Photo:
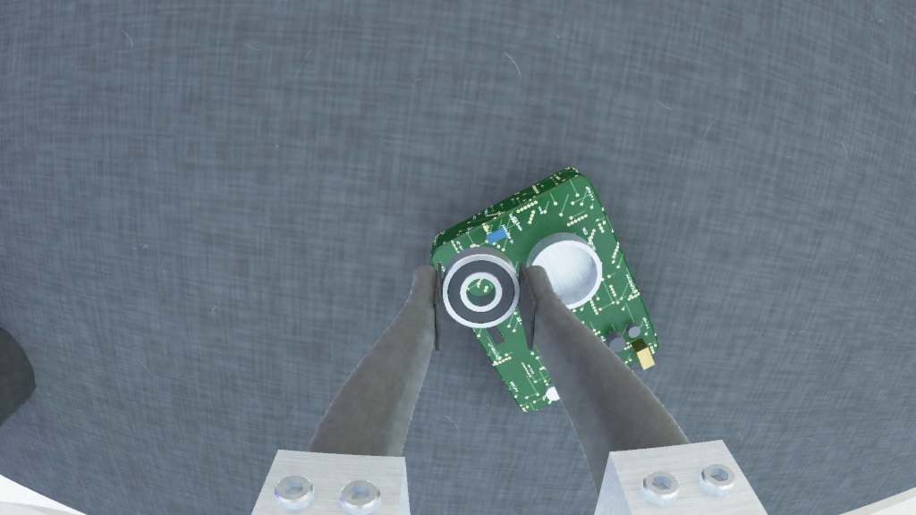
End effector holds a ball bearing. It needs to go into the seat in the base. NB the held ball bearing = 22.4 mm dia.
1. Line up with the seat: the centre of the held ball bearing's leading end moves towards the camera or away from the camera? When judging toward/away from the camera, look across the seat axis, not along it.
away
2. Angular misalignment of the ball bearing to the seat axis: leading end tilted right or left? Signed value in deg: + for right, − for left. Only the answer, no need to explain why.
-1
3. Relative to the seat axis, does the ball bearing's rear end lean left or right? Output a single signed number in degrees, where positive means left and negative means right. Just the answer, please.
-1
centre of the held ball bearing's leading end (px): (480,282)
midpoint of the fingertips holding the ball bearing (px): (480,283)
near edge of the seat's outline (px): (557,247)
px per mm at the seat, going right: 2.8
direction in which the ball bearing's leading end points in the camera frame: [0.00, -0.28, 0.96]
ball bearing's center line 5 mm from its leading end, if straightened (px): (480,289)
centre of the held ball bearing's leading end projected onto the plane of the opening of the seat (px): (476,252)
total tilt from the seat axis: 4°
